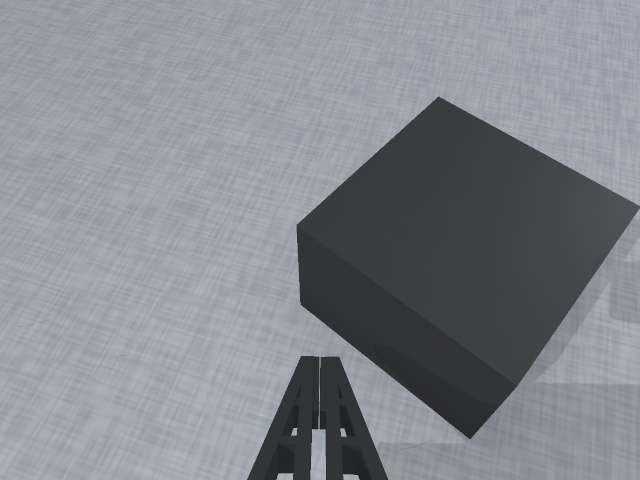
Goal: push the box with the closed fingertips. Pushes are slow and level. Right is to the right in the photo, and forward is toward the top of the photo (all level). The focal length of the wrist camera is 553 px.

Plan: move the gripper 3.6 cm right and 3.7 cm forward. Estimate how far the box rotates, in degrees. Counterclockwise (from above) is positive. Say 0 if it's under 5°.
0

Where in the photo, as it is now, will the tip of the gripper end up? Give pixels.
[427, 261]

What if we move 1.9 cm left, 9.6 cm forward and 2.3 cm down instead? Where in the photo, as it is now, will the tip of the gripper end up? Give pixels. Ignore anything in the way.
[275, 172]

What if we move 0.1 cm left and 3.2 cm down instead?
[317, 398]

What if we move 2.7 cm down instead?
[319, 394]

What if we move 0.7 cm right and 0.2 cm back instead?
[342, 371]

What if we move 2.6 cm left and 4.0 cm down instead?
[246, 405]
